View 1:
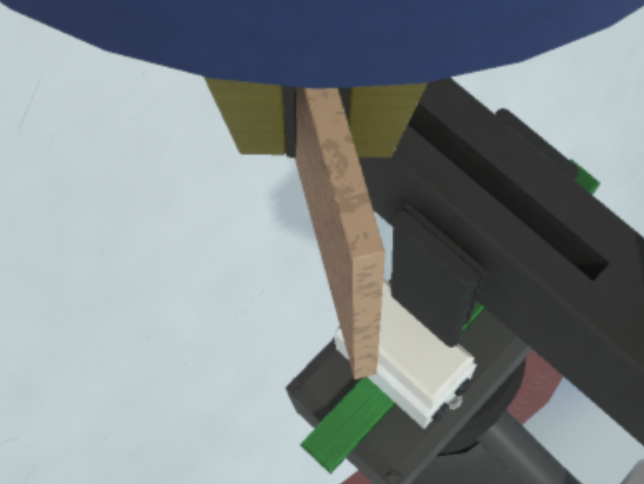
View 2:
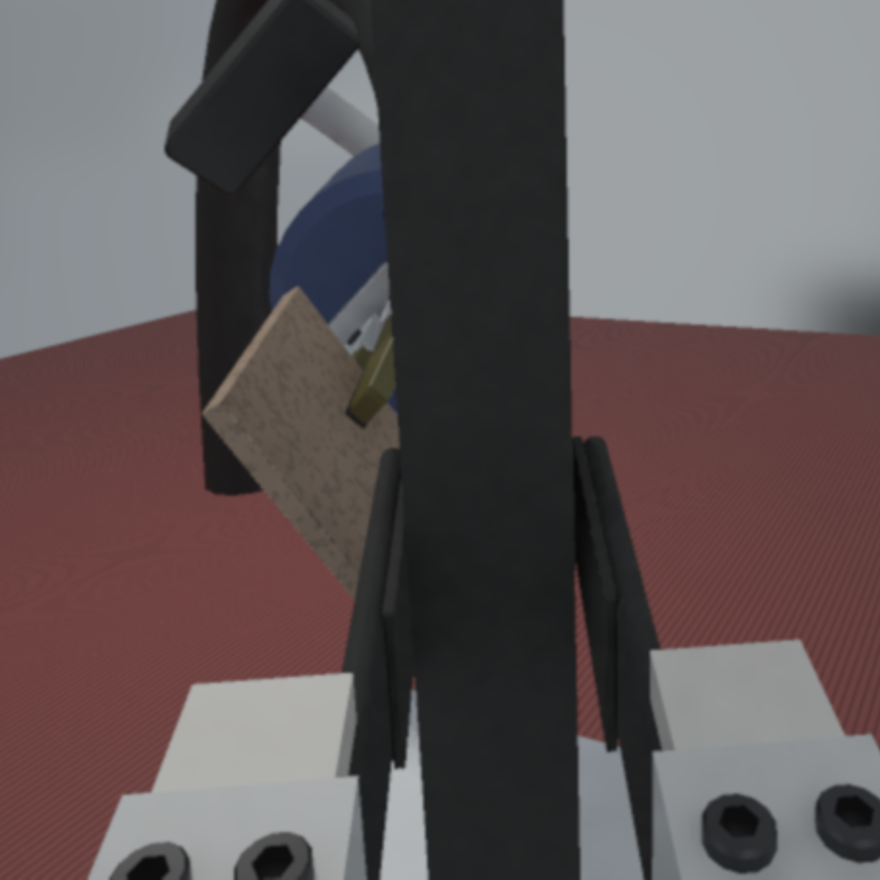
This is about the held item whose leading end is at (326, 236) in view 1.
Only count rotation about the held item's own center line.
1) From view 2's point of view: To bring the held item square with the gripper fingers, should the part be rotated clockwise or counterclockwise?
counterclockwise
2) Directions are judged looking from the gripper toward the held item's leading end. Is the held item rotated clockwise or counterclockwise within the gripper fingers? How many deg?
14° counterclockwise
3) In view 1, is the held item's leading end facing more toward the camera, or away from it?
away
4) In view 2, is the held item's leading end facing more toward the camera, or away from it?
toward
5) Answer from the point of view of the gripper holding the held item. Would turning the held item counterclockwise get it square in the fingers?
no
